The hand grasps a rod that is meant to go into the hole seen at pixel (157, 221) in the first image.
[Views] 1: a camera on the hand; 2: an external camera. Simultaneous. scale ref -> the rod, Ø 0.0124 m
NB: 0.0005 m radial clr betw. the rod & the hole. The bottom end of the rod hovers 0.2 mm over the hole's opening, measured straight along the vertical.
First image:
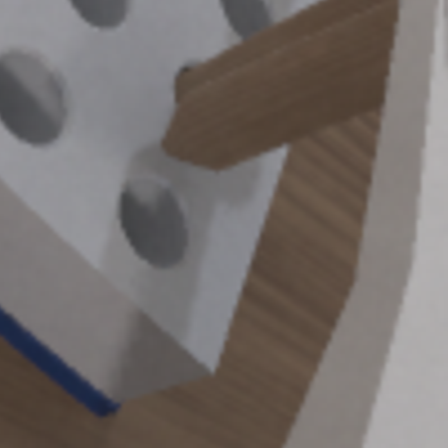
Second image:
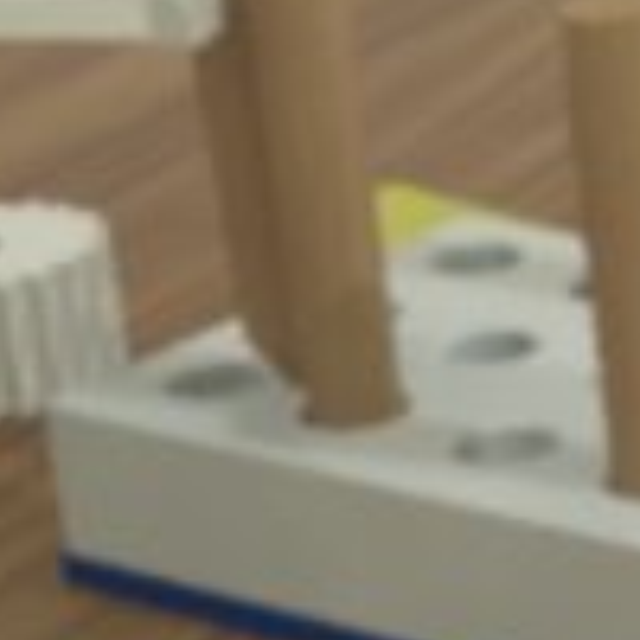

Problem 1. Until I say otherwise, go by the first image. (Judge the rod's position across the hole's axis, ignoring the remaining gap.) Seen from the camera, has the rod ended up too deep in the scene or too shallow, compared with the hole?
Too deep
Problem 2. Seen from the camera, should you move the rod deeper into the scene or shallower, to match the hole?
Shallower
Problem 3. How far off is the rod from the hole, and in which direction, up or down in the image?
9 mm up
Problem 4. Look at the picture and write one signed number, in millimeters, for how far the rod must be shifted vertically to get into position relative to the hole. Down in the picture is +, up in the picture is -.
+9 mm
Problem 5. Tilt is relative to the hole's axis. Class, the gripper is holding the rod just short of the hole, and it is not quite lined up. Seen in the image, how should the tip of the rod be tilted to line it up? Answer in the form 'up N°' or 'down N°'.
down 2.1°
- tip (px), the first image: [169, 146]
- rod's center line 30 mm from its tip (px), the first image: [334, 75]
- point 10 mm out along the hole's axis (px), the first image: [208, 199]
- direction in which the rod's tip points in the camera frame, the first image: [-0.83, 0.36, 0.42]
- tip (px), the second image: [300, 382]
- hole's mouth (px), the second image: [216, 377]
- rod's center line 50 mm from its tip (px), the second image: [234, 15]
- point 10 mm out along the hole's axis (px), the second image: [204, 306]
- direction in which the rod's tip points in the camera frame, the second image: [0.10, 0.87, 0.48]
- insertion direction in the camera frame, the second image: [0.08, 0.89, 0.44]
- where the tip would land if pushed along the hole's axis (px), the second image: [300, 384]
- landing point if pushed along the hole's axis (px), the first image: [168, 146]
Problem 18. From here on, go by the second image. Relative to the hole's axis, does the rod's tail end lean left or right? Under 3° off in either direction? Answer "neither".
neither
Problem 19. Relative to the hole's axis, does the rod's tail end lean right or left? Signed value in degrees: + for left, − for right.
1.7
